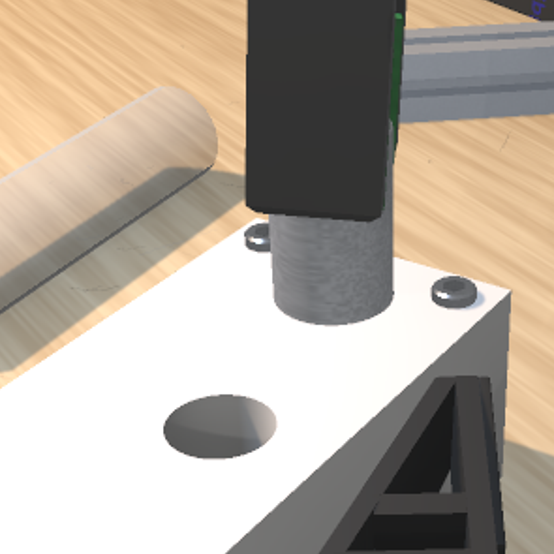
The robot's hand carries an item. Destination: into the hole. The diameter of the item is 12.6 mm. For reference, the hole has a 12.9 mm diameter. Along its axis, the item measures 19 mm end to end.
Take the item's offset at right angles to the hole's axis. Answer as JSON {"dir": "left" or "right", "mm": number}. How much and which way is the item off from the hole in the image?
{"dir": "right", "mm": 13.2}
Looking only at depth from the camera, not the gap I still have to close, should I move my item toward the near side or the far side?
Toward the far side.
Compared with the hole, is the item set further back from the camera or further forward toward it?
Further forward
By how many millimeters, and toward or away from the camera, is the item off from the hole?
3.4 mm toward the camera.
